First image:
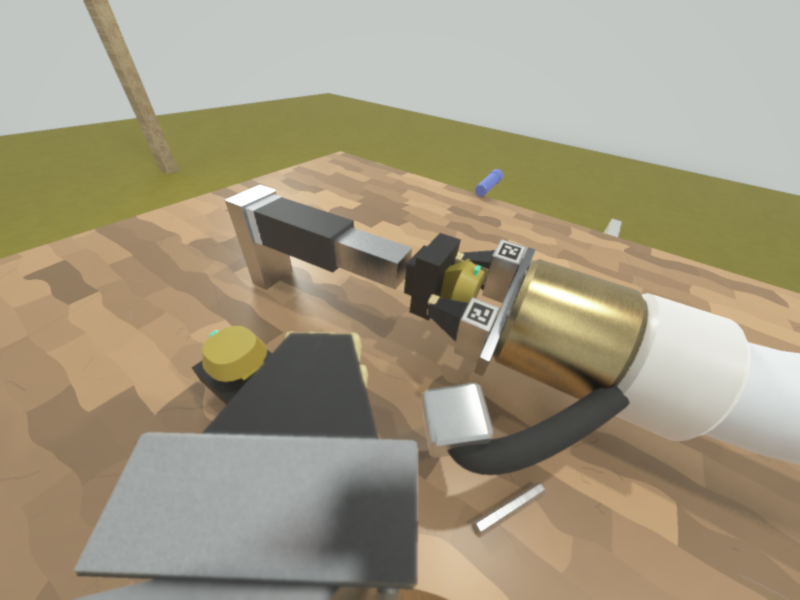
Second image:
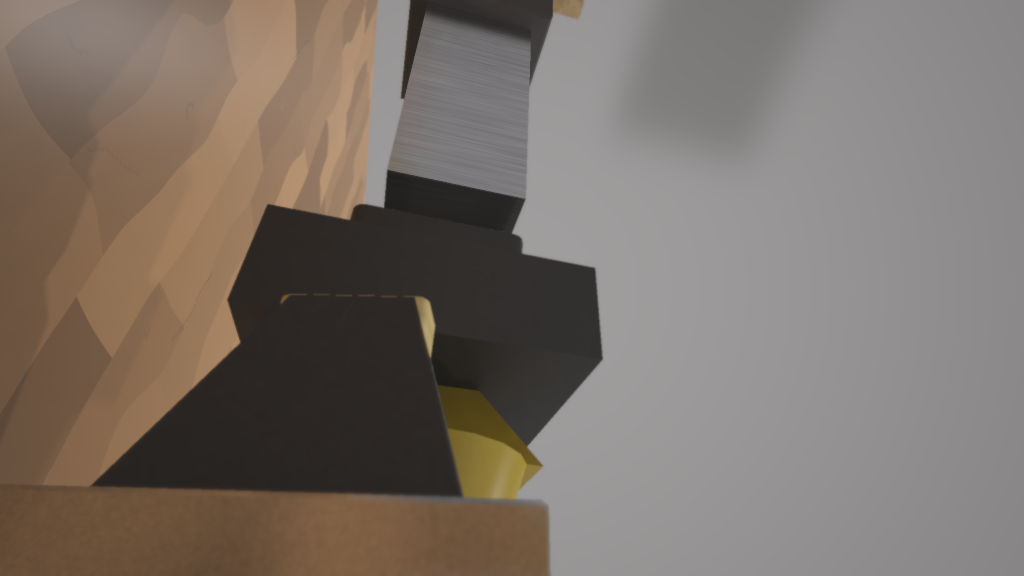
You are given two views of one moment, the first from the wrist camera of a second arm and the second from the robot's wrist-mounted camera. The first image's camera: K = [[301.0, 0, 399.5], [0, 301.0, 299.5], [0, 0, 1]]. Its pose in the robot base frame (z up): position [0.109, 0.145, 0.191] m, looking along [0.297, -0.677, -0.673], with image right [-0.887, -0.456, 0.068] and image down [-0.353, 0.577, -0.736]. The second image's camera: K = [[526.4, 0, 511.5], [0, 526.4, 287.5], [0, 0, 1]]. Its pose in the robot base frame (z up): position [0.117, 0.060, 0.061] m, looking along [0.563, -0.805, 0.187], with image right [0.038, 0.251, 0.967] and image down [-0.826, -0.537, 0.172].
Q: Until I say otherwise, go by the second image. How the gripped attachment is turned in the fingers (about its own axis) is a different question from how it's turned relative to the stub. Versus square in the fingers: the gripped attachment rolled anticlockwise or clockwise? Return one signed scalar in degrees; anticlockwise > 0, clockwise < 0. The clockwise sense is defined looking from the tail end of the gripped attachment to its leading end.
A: -15
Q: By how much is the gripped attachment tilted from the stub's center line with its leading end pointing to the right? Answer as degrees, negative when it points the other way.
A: 0
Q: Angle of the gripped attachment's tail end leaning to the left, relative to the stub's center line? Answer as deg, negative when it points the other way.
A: 0
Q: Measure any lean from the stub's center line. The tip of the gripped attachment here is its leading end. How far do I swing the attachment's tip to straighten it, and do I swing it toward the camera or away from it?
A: 2°, toward the camera
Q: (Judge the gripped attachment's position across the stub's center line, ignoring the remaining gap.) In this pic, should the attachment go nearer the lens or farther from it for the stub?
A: Nearer
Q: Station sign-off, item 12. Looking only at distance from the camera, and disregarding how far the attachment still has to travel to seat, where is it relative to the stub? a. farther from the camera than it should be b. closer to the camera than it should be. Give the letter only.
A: a
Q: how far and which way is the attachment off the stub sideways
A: 1.9 mm left
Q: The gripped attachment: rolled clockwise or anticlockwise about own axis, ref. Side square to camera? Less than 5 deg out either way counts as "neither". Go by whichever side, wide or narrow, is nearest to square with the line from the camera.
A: neither
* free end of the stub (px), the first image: [403, 268]
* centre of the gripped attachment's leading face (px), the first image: [414, 269]
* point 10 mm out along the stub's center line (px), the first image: [416, 273]
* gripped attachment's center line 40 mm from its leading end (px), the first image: [467, 289]
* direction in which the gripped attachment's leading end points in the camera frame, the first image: [-0.87, -0.37, 0.32]
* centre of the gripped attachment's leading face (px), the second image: [430, 269]
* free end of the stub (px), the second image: [447, 228]
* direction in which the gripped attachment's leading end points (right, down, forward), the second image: [0.03, -0.81, 0.59]
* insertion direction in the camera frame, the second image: [0.04, -0.83, 0.56]
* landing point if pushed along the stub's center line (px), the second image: [434, 245]
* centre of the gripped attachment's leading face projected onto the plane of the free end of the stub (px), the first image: [407, 266]
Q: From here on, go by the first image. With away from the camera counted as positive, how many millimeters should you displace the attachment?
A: -5.3 mm
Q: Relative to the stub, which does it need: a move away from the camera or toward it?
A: toward
